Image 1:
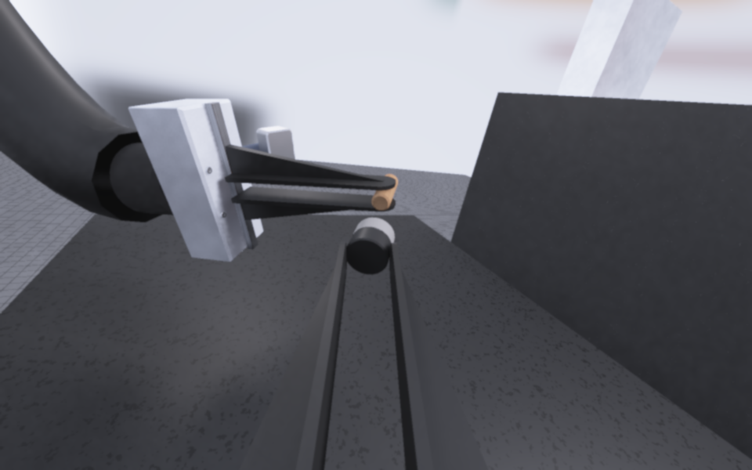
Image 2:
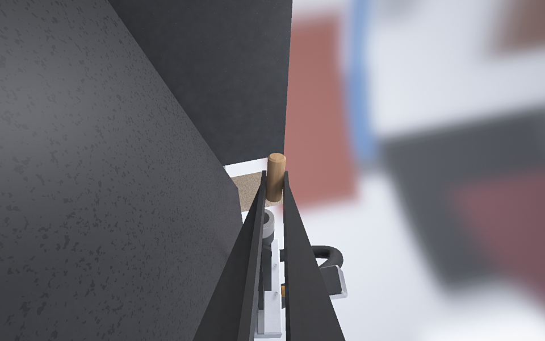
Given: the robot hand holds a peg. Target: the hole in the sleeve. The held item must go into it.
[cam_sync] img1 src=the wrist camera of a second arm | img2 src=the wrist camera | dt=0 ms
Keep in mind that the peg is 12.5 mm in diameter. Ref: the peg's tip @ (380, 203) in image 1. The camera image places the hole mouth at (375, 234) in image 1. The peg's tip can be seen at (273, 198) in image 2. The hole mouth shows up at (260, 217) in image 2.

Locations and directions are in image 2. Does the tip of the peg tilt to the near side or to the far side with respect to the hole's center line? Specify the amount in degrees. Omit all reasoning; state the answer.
near side, 1°
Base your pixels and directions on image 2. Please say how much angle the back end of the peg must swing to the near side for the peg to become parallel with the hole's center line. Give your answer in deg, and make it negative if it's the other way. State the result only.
1
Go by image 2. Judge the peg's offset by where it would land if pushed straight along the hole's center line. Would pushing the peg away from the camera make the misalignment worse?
No
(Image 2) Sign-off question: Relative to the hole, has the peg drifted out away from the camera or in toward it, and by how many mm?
In toward the camera, 1 mm
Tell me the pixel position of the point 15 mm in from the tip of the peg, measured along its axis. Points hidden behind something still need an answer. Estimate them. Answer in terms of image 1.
(384, 193)
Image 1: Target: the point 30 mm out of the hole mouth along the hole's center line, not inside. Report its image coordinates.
(383, 212)
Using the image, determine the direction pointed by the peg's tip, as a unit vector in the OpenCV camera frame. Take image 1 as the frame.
[-0.21, 0.54, -0.81]
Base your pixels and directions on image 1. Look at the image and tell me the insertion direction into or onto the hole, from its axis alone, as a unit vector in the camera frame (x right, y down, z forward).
[-0.20, 0.50, -0.84]
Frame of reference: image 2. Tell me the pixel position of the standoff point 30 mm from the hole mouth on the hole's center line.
(260, 189)
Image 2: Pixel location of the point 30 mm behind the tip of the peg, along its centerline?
(276, 164)
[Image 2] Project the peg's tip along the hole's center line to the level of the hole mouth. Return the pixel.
(272, 219)
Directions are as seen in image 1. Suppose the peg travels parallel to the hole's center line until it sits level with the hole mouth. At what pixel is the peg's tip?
(373, 219)
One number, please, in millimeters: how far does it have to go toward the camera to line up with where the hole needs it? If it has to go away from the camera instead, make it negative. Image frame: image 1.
-9 mm
